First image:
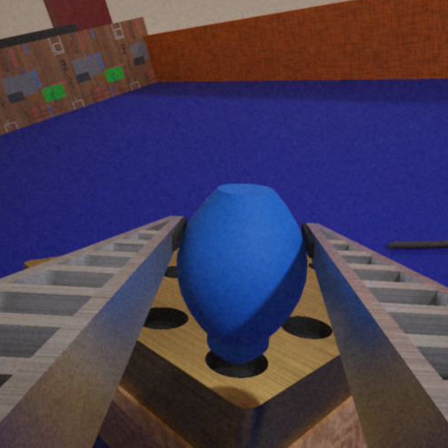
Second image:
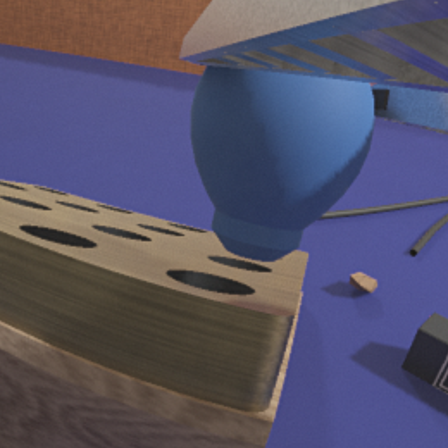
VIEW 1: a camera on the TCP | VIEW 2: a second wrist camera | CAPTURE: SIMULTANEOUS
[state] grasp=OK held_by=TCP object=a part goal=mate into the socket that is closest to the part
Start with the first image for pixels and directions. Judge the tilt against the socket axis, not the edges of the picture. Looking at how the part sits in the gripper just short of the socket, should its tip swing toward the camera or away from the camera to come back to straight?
Its tip should swing 5° toward the camera.
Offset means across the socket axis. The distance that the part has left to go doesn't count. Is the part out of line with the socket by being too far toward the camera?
Yes
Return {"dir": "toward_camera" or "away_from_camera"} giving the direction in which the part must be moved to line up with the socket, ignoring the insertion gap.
{"dir": "away_from_camera"}
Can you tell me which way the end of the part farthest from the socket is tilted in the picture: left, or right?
Left
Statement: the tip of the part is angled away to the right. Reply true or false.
true
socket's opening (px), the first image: [236, 360]
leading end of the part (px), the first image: [237, 352]
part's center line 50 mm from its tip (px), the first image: [244, 213]
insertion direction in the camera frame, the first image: [-0.09, 0.99, 0.08]
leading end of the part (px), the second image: [250, 253]
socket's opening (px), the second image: [210, 281]
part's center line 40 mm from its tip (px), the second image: [288, 89]
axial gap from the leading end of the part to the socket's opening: 11 mm
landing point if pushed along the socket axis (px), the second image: [240, 298]
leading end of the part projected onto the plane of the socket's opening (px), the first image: [234, 383]
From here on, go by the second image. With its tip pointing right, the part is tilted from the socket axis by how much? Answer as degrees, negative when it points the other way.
-1
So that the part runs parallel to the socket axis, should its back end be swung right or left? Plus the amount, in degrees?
left, 1°
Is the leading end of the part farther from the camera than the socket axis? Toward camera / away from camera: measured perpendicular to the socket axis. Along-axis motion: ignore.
no
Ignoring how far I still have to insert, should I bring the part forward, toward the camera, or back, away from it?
I should bring it back.
